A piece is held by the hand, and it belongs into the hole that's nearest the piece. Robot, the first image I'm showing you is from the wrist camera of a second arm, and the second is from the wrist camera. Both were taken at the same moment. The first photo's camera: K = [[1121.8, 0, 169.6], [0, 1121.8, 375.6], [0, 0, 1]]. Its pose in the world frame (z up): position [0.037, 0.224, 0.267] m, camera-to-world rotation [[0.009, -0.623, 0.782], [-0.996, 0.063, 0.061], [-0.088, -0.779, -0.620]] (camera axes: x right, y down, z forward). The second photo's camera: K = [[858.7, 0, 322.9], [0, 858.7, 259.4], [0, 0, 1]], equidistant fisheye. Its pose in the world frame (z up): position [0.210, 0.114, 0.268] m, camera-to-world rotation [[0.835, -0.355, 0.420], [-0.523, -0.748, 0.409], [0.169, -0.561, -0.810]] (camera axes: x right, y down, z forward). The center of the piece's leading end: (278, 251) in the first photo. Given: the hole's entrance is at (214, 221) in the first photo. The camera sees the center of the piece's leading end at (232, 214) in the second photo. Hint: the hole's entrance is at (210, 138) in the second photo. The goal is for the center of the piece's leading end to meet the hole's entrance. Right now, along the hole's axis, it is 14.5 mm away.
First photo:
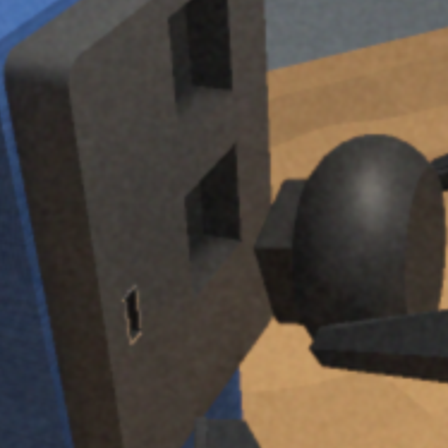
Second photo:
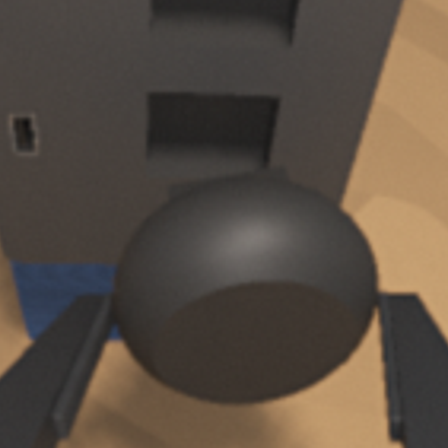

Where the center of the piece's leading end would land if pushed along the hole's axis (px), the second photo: (231, 165)
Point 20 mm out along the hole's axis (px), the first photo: (289, 234)
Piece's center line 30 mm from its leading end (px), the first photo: (395, 254)
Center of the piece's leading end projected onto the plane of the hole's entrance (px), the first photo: (226, 241)
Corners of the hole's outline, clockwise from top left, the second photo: (147, 91), (281, 96), (265, 180), (146, 177)
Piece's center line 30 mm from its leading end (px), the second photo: (250, 319)
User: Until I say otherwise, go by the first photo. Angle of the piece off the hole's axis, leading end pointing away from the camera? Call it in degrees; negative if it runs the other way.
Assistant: 0.6
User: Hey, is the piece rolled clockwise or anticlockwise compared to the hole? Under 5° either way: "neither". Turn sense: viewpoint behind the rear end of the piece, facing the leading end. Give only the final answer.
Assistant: Anticlockwise
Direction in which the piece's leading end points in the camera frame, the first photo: [-0.90, -0.08, 0.43]
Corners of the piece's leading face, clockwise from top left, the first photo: (282, 181), (301, 254), (274, 320), (253, 247)
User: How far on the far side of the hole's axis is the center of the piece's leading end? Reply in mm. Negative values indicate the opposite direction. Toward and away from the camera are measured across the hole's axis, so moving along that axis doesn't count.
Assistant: 9.8
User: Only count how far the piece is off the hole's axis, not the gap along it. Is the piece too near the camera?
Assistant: No
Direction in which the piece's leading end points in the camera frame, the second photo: [-0.19, -0.75, 0.64]
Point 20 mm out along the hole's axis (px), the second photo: (211, 208)
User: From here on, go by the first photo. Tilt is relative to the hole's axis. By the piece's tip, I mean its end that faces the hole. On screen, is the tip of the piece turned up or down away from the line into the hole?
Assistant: down
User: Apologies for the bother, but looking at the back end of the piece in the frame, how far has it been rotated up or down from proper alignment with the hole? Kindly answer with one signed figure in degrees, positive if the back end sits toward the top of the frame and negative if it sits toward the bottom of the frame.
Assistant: +8.4°
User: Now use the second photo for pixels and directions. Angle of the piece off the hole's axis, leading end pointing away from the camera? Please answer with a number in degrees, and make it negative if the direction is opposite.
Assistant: 6.9
